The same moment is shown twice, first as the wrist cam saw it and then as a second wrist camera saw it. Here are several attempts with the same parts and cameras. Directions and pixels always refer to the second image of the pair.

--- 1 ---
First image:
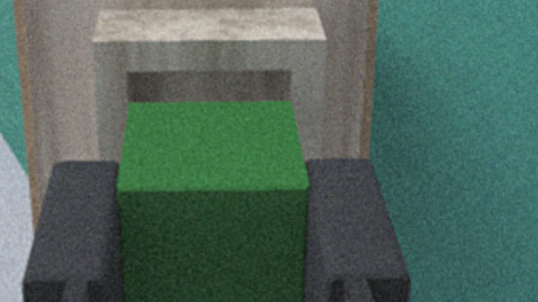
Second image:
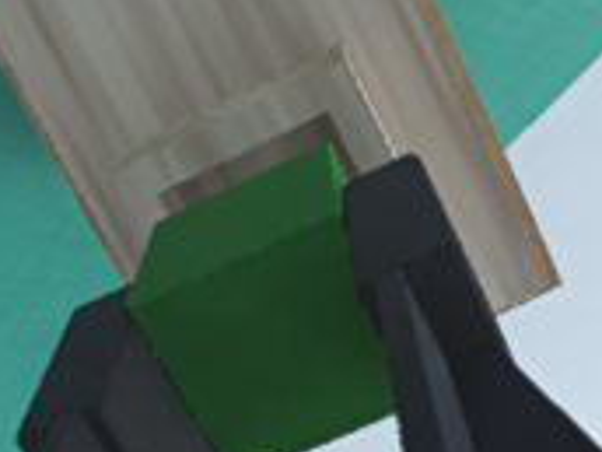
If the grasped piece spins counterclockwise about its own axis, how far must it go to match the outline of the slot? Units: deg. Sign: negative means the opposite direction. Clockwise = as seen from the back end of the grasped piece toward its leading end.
0.0
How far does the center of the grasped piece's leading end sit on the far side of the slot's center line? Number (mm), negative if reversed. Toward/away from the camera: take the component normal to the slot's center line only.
0.0
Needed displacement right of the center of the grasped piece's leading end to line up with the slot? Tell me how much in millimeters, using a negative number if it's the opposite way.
0.0

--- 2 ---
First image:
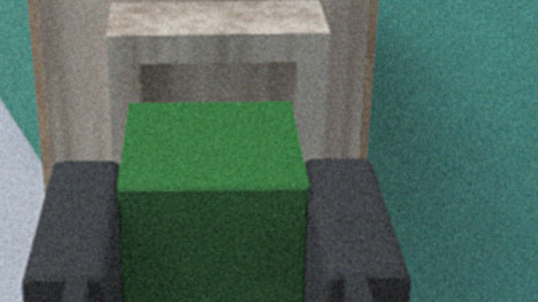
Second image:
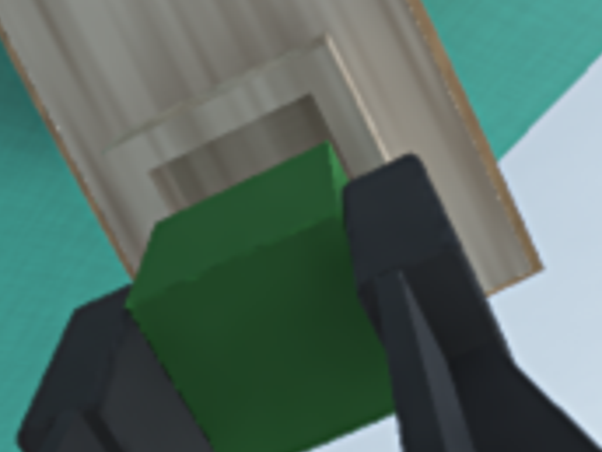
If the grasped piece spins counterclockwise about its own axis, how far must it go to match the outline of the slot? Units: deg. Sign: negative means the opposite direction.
0.0
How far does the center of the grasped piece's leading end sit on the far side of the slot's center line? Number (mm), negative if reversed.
1.2
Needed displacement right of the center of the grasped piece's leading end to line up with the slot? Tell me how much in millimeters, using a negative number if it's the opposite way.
-3.1

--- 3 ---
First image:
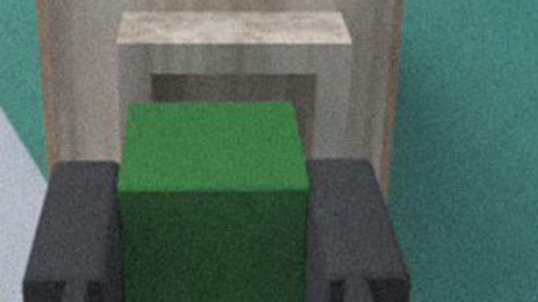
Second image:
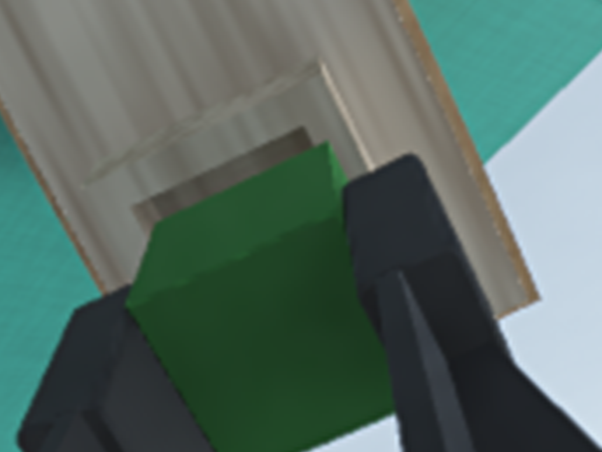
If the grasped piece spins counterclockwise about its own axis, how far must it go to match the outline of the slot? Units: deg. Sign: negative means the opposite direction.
-0.6
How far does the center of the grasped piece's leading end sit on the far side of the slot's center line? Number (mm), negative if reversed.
-1.8
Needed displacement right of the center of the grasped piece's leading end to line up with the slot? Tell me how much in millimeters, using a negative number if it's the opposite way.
-3.7

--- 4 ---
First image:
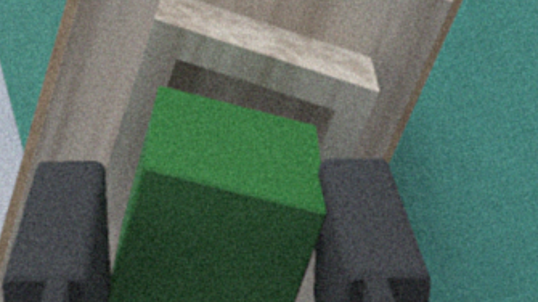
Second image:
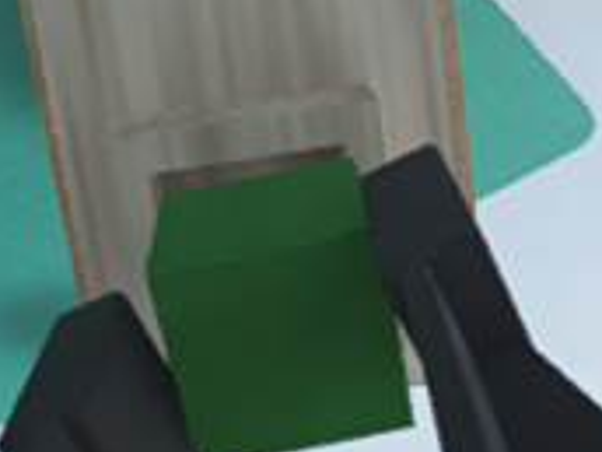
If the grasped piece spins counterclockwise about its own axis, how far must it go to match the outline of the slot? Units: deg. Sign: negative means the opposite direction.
-3.2
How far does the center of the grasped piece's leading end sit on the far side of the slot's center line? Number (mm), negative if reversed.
-0.6
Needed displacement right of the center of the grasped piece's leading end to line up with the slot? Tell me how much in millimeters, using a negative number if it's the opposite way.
-1.9

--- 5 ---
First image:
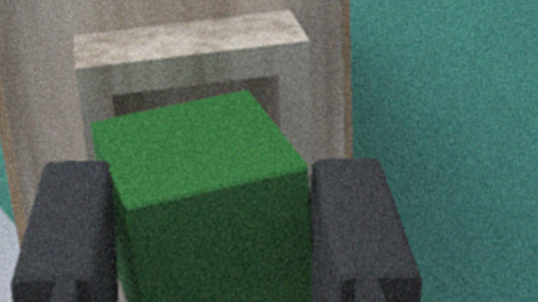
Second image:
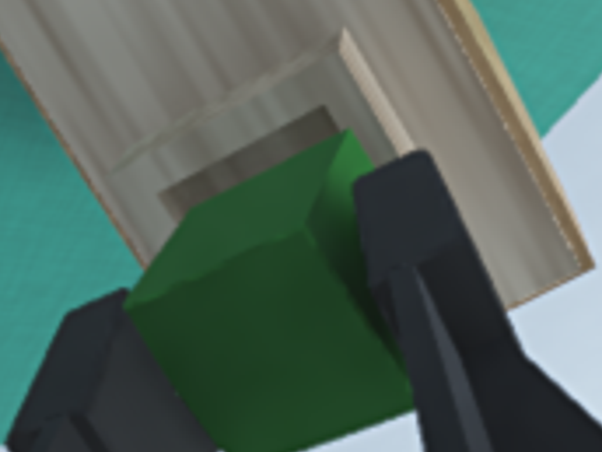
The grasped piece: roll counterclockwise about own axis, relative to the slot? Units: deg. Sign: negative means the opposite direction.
1.4
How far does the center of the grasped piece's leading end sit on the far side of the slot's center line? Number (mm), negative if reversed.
-2.3
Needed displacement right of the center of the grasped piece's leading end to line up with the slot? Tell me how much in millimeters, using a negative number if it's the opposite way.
-4.8
